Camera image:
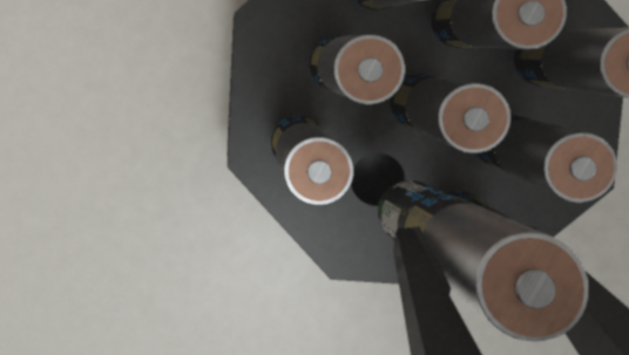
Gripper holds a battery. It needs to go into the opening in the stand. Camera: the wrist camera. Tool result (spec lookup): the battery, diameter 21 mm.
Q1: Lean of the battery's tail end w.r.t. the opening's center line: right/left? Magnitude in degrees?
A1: left, 0.6 deg
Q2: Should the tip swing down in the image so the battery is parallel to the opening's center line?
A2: no
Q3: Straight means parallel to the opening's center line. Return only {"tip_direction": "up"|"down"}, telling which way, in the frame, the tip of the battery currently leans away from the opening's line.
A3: {"tip_direction": "down"}
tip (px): [410, 212]
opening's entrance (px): [377, 179]
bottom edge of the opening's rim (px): [377, 206]
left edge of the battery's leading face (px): [377, 211]
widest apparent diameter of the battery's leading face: 67 px
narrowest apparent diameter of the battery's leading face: 64 px
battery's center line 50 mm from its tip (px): [483, 257]
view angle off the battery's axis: 21.0 deg
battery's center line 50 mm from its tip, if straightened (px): [485, 281]
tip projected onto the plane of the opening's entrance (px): [377, 182]
